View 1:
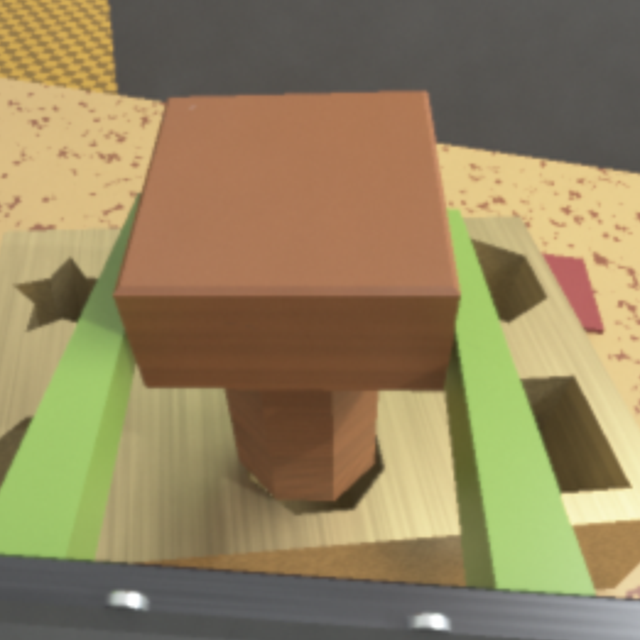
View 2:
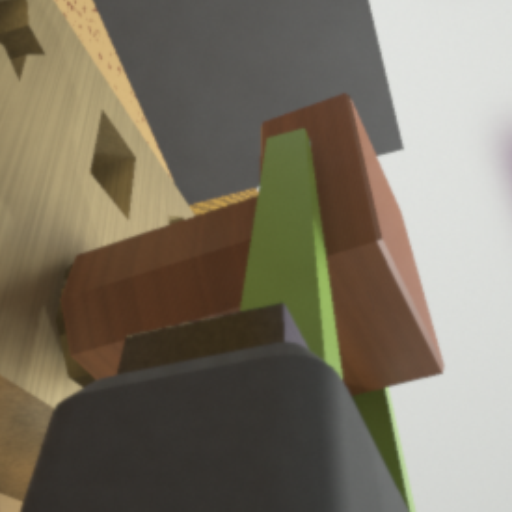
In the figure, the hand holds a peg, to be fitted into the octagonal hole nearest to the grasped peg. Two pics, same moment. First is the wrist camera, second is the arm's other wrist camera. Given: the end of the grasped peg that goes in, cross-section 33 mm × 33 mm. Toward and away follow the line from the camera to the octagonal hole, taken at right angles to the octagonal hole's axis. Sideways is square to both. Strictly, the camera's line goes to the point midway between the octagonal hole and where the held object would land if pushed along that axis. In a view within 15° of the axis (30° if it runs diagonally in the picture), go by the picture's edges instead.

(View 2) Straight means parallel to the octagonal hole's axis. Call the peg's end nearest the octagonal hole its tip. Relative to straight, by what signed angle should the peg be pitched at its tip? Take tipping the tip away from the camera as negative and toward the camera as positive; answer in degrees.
+7.6°

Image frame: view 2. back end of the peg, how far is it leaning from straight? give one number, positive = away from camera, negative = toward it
-7.6°

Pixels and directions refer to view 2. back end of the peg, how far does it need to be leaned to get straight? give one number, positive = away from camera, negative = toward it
+7.6°

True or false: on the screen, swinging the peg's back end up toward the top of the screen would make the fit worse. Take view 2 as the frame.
True

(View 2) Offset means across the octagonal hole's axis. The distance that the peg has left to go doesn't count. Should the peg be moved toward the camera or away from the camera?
away from the camera

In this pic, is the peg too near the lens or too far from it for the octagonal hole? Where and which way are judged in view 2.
Too near

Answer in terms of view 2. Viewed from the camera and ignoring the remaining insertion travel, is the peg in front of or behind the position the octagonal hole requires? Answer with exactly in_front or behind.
in_front

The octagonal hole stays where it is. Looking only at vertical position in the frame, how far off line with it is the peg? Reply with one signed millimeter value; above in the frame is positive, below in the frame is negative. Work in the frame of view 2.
+2 mm

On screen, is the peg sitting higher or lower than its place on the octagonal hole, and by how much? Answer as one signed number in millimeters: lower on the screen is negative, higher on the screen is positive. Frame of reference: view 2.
+2 mm
